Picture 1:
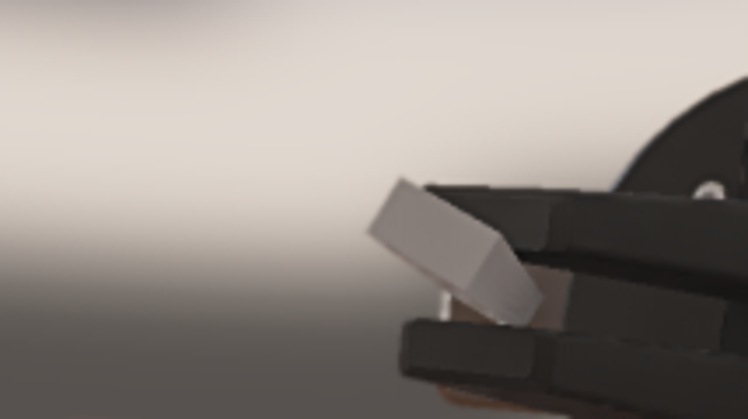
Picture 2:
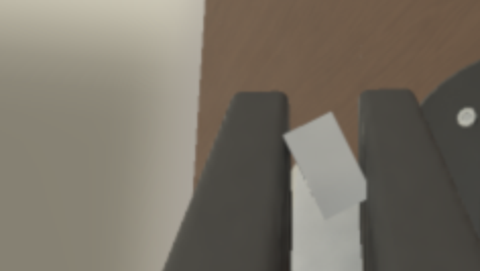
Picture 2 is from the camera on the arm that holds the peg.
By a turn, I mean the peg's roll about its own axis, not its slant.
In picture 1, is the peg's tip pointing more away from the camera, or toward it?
Toward
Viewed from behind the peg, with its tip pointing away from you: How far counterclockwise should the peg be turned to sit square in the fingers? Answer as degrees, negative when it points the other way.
-25.3
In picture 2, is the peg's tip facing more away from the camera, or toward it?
Away
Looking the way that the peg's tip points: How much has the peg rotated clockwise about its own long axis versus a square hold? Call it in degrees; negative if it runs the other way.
-25.3
